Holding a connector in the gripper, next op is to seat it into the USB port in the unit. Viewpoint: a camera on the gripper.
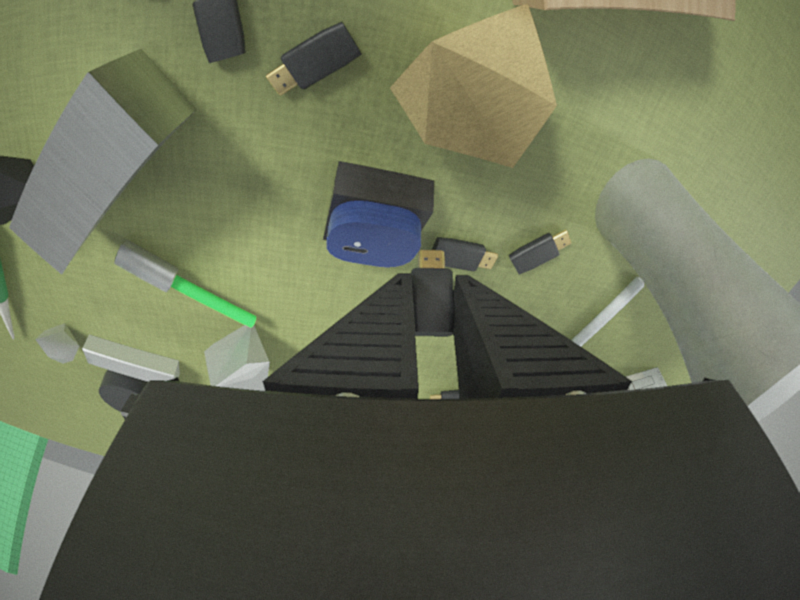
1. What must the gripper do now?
Twist the connector 16° clockwise, as seen from its back end. Shift the connector 25.8 mm left and 12.4 mm to the far side. Then push it straight in.
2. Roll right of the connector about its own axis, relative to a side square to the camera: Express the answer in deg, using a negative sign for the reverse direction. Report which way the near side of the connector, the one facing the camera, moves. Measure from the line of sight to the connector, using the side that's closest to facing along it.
6
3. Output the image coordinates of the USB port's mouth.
[355, 249]
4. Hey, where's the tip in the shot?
[431, 251]
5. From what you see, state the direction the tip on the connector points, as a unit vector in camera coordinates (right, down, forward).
[0.03, -0.91, 0.41]
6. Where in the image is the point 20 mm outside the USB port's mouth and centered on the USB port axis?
[351, 301]
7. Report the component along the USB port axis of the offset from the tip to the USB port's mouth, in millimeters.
7.3 mm
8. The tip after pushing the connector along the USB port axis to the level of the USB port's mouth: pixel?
[430, 233]
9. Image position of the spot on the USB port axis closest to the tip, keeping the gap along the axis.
[353, 267]
